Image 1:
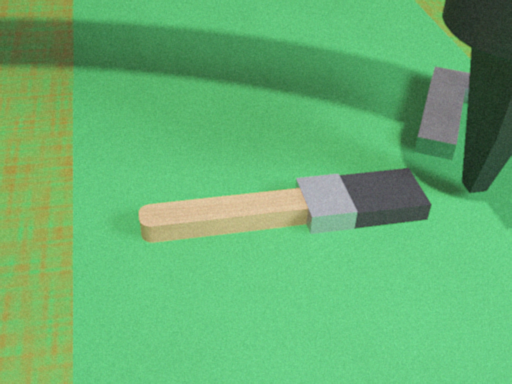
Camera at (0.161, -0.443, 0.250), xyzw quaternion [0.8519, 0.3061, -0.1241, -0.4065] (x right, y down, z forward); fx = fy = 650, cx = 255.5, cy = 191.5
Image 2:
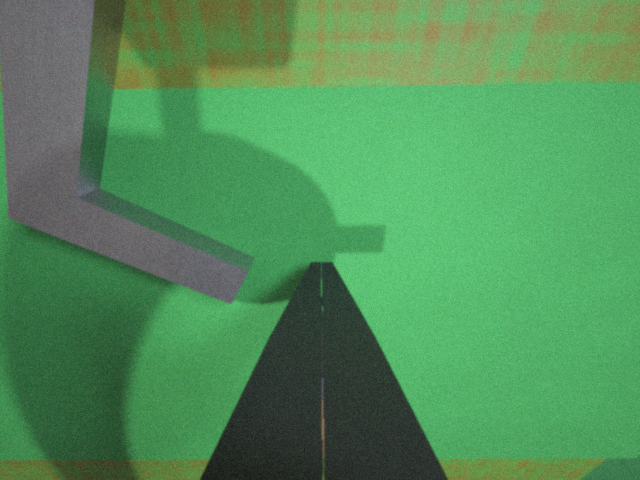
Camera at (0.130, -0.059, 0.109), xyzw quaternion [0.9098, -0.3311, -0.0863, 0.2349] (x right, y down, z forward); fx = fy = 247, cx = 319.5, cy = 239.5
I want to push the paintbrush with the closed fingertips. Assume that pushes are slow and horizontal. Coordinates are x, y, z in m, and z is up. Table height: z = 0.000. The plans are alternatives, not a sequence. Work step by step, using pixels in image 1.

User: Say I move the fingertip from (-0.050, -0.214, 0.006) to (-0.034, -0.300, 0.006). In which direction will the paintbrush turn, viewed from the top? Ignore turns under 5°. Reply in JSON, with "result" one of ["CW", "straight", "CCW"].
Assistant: Center of mass: (303, 205)
Path: (202, 173) to (113, 263)
Looking along the push, its line passes 0.065 m right of the center of mass.
Pushing on the right turns it counterclockwise.
Answer: {"result": "CCW"}

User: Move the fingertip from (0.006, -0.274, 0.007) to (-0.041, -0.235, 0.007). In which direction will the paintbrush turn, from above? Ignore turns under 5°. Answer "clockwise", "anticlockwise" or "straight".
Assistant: Center of mass: (303, 205)
Path: (205, 270) to (190, 195)
Looking along the push, its line passes 0.063 m left of the center of mass.
Pushing on the left turns it clockwise.
Answer: clockwise

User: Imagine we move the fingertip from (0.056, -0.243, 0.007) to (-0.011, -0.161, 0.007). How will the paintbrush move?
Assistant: Center of mass: (303, 205)
Path: (321, 283) to (305, 157)
Looking along the push, its line passes 0.005 m right of the center of mass.
Pushing on the right turns it counterclockwise.
Answer: It slides, and turns counterclockwise by about 35° (seen from above).

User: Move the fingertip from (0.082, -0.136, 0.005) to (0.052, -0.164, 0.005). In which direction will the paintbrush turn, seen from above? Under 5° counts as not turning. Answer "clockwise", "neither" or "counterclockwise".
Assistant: Center of mass: (303, 205)
Path: (459, 203) to (392, 205)
The line of the push goes through the center of mass.
That leaves almost no lever to turn it.
Answer: neither
